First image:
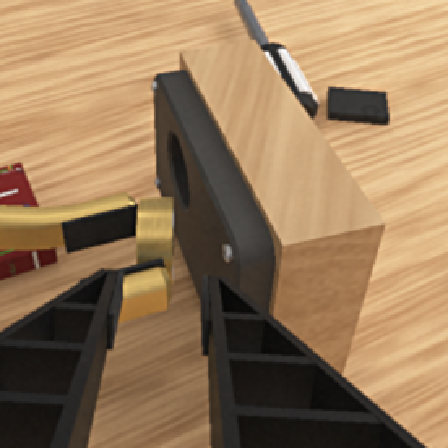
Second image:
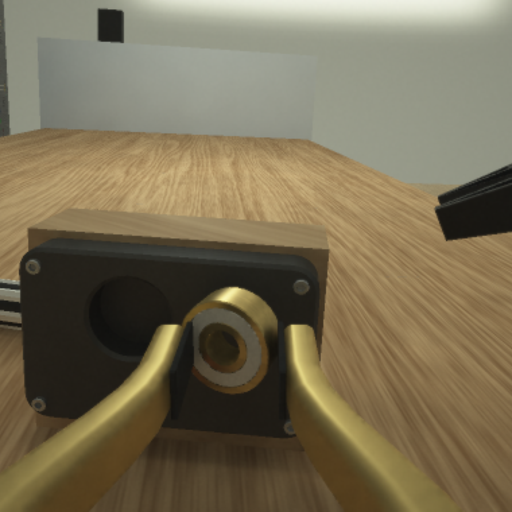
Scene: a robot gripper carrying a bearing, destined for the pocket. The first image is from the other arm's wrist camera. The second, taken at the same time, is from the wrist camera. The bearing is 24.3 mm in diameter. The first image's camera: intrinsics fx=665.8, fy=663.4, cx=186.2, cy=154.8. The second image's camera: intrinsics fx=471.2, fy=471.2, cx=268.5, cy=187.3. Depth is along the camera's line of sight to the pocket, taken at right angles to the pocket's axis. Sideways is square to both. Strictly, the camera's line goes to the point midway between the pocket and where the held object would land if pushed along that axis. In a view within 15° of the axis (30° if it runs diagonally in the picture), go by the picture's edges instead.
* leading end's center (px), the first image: (172,241)
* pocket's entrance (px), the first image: (178,171)
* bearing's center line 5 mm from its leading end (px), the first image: (154,241)
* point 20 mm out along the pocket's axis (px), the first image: (116,182)
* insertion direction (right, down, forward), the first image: [0.96, -0.17, 0.21]
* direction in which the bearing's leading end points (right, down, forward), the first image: [1.00, 0.01, 0.00]
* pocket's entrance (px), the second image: (128,319)
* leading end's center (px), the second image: (237,331)
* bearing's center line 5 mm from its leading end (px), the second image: (229,340)
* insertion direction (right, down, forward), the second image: [0.06, -0.18, 0.98]
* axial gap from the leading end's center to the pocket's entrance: 11 mm
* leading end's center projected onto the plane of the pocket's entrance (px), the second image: (242,313)
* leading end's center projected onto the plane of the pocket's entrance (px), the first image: (209,233)
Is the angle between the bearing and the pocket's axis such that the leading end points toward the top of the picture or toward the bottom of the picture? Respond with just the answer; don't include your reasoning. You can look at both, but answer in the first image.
down
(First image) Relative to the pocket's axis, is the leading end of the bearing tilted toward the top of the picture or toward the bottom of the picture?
down
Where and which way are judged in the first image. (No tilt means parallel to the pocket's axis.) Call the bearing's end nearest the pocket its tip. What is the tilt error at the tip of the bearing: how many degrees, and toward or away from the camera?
11° toward the camera
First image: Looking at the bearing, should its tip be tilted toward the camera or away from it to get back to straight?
away
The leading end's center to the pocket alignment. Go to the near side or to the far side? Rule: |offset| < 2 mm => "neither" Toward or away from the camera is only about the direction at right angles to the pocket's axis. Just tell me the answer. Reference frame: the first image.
far side
